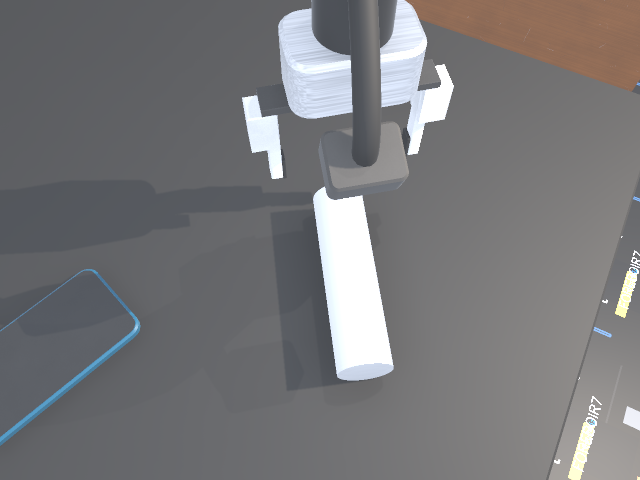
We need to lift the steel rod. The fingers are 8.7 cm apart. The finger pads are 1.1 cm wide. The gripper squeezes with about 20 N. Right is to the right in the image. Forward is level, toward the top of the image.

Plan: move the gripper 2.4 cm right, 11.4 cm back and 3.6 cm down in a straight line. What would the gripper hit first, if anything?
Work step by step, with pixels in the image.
Path of the gripper's tip: (344, 161) to (380, 328)
Height above the table: 6.2 cm to 2.6 cm
Nothing is in the way.
Answer: Nothing
